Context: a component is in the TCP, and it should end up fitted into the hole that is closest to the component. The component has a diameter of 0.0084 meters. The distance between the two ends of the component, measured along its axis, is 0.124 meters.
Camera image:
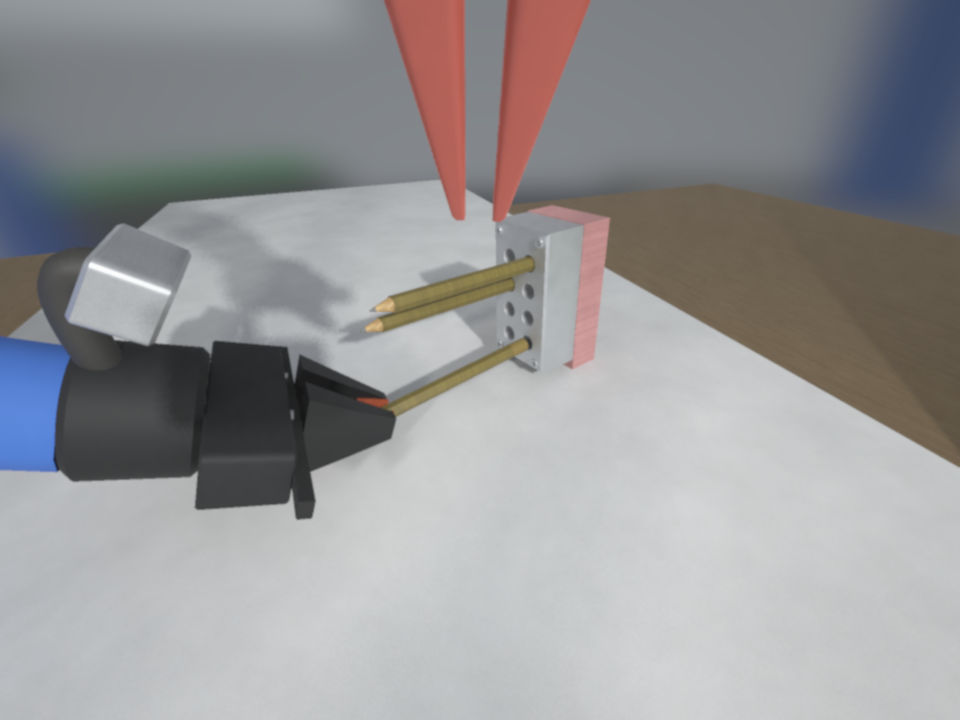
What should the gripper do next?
Swing the component's rear end 4° toward the top of the picture and 4° nearer to the camera, pivoting on its leading end. Then slide it straight in.

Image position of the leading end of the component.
[524, 343]

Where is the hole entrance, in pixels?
[526, 342]

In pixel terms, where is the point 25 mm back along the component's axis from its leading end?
[493, 359]

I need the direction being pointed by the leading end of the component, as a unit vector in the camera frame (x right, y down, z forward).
[0.80, -0.40, 0.45]

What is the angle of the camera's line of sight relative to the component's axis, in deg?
58

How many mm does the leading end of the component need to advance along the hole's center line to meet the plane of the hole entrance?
1.6 mm

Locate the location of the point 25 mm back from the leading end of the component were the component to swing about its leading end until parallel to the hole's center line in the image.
[493, 356]
